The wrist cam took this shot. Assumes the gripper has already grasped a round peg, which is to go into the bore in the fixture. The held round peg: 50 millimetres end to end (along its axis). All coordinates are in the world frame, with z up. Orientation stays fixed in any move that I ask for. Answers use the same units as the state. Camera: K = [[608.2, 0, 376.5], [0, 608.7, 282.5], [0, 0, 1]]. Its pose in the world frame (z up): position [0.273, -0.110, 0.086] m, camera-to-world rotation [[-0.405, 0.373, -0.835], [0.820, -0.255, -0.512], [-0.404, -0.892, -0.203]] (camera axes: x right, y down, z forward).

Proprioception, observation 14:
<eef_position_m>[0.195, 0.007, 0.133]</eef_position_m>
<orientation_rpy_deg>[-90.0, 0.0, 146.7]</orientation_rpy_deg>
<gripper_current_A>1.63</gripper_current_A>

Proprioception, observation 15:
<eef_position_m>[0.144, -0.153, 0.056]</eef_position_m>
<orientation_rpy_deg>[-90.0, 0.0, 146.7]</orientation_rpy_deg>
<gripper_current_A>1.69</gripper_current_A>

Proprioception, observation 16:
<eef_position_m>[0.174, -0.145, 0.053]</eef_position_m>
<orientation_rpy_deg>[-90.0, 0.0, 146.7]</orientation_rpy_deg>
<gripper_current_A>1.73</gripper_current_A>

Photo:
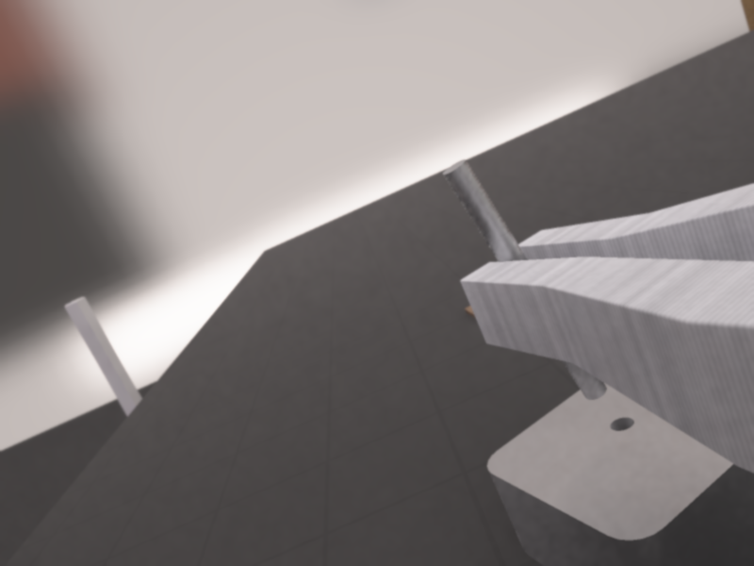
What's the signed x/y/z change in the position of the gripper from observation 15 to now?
[0.030, 0.008, -0.003]
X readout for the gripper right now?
0.174
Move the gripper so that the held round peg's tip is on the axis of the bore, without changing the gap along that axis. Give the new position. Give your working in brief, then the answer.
Now at [0.174, -0.145, 0.053]
Move by [-0.003, 0.002, 0.000]
x: 0.174 - 0.003 = 0.171
y: -0.145 + 0.002 = -0.143
z: 0.053 + 0.000 = 0.053
Answer: [0.171, -0.143, 0.053]
